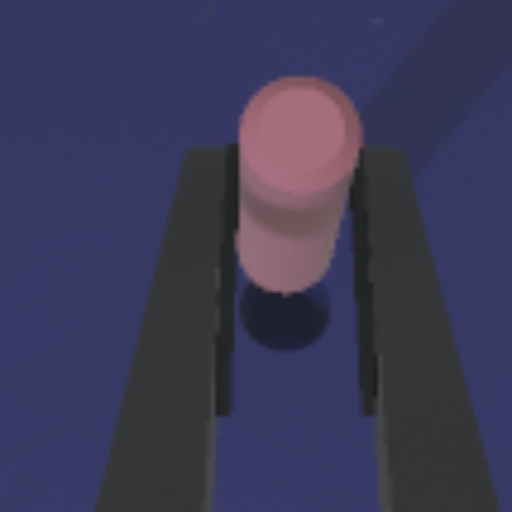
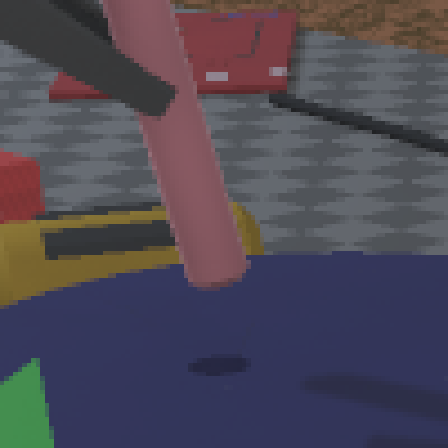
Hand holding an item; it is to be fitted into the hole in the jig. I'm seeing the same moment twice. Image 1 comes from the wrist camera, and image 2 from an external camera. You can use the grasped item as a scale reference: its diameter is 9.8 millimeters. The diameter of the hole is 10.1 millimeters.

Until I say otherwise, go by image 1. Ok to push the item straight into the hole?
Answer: No. Tilt the item's back end 11° to the far side, pivoting on its tip. Shift the item 0.0013 m to the near side. Then slide it straight in.
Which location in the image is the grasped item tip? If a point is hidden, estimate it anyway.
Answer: (284, 249)
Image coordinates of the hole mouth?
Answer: (285, 308)
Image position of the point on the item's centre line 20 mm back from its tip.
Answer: (290, 206)
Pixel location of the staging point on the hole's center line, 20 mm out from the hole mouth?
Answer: (285, 237)
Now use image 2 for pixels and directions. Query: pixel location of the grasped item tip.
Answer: (220, 281)
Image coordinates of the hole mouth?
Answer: (220, 365)
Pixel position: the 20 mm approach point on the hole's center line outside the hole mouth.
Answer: (208, 243)
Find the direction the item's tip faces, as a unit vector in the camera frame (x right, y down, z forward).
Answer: [0.19, 0.88, 0.43]
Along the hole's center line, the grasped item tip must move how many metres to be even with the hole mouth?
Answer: 0.0138 m
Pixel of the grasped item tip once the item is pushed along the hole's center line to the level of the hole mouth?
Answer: (228, 365)
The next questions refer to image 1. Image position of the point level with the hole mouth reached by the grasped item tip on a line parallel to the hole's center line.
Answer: (284, 296)
